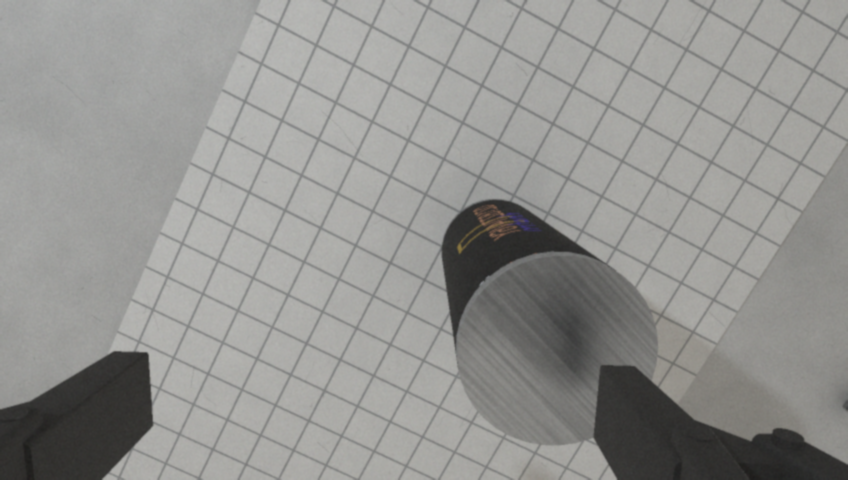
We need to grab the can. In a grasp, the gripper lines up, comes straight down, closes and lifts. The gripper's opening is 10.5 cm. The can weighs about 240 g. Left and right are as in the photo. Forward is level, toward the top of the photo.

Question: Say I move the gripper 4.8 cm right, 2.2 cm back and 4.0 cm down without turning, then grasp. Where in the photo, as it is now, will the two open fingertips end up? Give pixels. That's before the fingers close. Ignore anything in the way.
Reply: [373, 397] and [705, 406]

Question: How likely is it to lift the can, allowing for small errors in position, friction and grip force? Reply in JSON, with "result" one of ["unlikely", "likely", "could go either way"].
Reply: {"result": "unlikely"}
